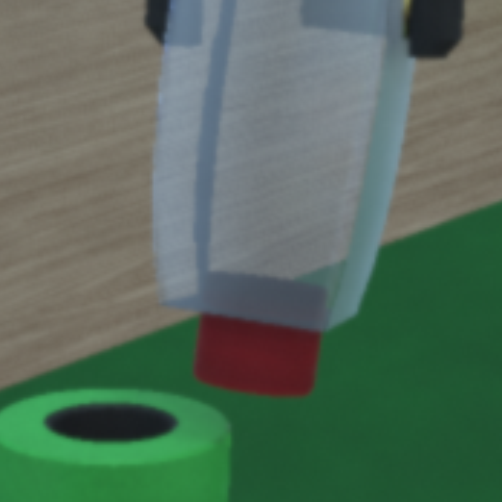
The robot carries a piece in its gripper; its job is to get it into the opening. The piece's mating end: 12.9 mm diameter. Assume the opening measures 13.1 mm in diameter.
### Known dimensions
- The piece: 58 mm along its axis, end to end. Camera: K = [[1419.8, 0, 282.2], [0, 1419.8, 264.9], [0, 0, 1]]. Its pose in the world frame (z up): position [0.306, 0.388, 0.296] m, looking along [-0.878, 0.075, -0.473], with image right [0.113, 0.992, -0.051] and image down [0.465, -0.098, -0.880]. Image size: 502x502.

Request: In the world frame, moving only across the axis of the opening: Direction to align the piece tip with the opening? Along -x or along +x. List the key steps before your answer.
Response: Move right ≈ -14.8 mm, along [0.07, 0.99, -0.11]
Move farther from the camera ≈ 2.3 mm, along [-0.96, 0.03, -0.29]
x: -14.8 × 0.07 + 2.3 × -0.96 = -3.2 mm
Answer: -x
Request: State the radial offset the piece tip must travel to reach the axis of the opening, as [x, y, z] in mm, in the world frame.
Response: [-3.2, -14.6, 1.0]
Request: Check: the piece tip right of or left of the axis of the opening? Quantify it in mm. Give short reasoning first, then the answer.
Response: Tip at [252, 384], opening at [111, 421]
Gap along the axis ≈ 5.1 mm
Pushed straight in, it lands at [250, 431]
Its miss has a component of 139.6 px right
Scale that way ≈ 9.45 px/mm
Offset = 139.6 / 9.45 = 14.8 mm
Answer: right, 14.8 mm
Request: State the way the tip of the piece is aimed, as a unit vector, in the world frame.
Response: [0.38, -0.23, -0.90]
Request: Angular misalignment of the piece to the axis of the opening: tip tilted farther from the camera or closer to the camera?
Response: closer
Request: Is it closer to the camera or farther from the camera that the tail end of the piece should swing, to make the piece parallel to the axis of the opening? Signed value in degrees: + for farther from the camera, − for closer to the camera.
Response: -7
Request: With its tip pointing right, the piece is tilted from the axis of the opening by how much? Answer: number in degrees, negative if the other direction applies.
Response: -6
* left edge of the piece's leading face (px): [194, 376]
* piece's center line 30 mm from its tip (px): [292, 99]
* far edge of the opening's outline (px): [114, 403]
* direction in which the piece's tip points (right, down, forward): [-0.14, 0.99, 0.07]
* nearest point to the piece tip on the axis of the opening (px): [112, 375]
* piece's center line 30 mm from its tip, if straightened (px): [263, 97]
